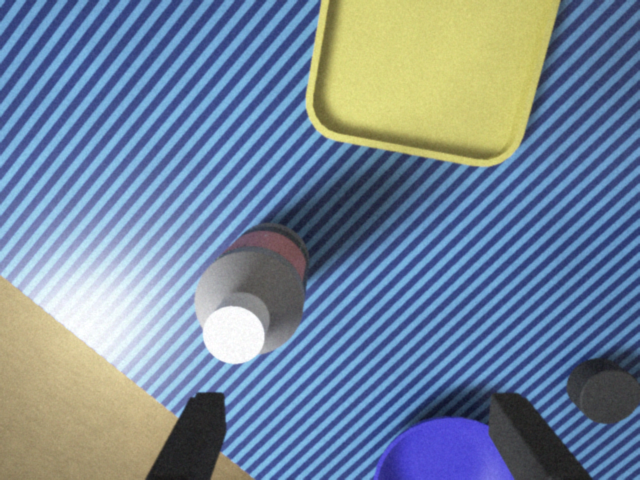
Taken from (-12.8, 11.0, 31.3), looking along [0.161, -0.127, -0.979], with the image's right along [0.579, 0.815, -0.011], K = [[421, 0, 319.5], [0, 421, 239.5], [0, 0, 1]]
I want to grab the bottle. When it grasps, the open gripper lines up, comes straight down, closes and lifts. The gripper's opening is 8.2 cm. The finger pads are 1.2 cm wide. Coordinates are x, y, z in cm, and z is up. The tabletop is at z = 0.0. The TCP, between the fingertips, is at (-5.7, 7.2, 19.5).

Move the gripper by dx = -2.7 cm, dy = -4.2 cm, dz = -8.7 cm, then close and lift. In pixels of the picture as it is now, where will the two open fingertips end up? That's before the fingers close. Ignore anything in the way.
(168, 315) and (327, 315)

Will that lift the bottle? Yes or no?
Yes
